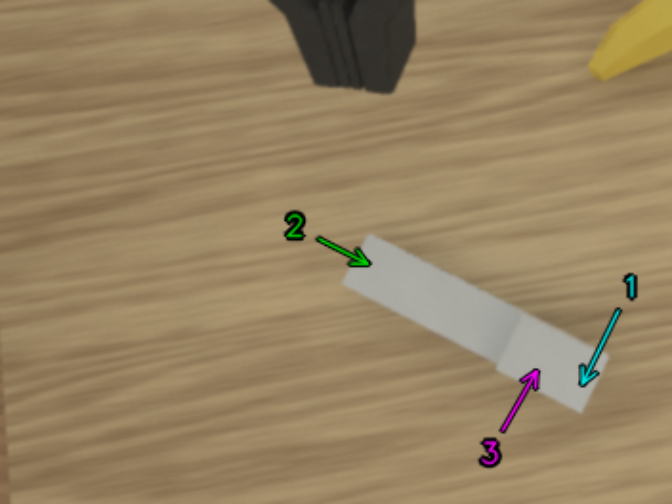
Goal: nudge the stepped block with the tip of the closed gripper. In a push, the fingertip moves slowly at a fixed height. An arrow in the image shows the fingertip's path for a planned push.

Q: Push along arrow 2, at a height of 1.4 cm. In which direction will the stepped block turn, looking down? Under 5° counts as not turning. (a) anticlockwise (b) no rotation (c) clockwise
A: b

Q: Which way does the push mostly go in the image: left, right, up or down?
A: right

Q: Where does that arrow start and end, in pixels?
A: From (318, 239) to (367, 263)
